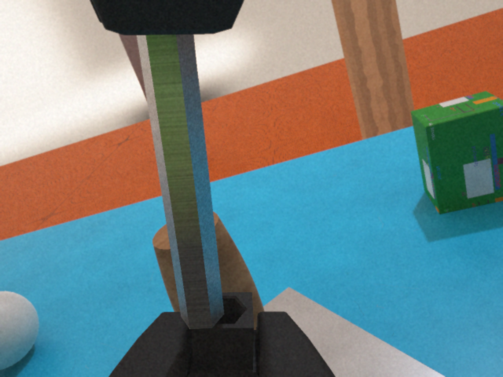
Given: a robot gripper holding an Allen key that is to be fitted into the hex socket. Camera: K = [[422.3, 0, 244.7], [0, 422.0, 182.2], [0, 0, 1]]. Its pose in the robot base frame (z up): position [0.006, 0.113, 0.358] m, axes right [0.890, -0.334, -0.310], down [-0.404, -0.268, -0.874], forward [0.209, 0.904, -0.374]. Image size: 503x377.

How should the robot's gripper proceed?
Tilt the Allen key's tail end 5° right, pivoting on its tip. Move the Allen key 5 mm right and 4 mm to the far side. Then guide it straight in.

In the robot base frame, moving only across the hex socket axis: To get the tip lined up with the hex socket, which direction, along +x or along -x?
+x

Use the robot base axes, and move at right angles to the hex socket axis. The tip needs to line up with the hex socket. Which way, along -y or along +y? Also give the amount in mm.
2 mm +y

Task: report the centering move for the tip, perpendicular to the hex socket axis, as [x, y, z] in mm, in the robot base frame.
[5.4, 2.5, -1.4]

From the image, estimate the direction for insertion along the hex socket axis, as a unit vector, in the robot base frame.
[-0.30, 0.12, -0.95]
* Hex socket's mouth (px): [223, 309]
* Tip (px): [202, 317]
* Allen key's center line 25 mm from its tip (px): [189, 218]
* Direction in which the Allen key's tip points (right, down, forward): [0.07, 0.92, 0.38]
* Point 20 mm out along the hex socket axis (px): [222, 235]
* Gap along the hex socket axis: 1 mm
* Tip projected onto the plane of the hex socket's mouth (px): [203, 321]
